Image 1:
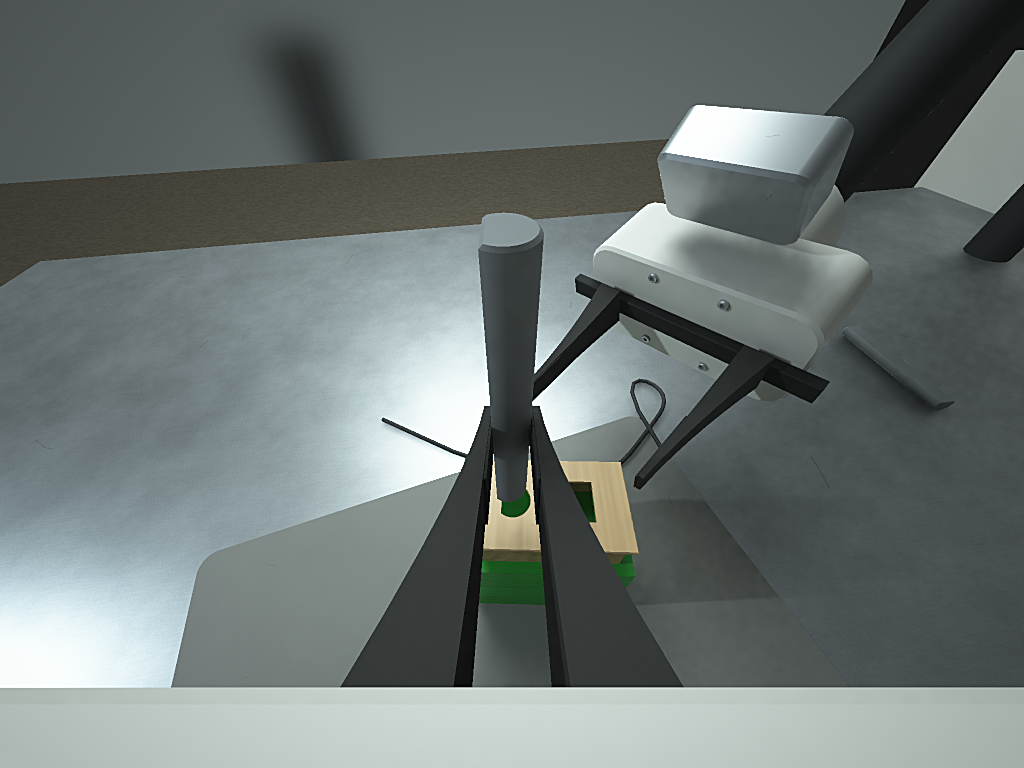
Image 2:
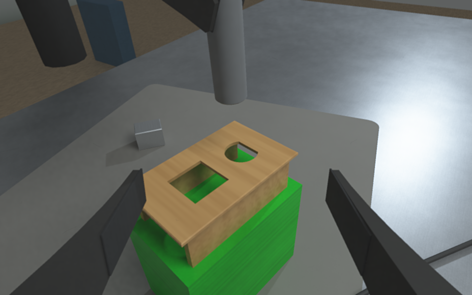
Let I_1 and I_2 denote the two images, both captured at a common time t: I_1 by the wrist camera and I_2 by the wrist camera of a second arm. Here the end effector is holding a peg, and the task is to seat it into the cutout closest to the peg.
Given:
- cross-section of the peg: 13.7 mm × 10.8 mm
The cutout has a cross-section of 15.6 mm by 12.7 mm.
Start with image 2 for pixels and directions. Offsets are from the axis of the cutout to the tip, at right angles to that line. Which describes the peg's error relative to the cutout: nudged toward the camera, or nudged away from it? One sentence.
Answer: It's nudged away from the camera.
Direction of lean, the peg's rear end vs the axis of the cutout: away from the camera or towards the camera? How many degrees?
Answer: 0 degrees
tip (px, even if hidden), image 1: (508, 484)
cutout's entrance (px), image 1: (512, 499)
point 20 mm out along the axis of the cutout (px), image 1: (511, 477)
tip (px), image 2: (231, 97)
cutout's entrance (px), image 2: (241, 151)
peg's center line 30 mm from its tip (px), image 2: (224, 24)
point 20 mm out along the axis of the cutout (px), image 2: (239, 114)
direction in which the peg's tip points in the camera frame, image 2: [0.07, 0.78, 0.62]
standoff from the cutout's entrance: 25.2 mm
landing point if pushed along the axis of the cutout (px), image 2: (233, 145)
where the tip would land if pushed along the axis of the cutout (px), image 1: (509, 512)
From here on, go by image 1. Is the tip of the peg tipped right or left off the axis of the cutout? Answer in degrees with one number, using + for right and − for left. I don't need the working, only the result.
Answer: -1
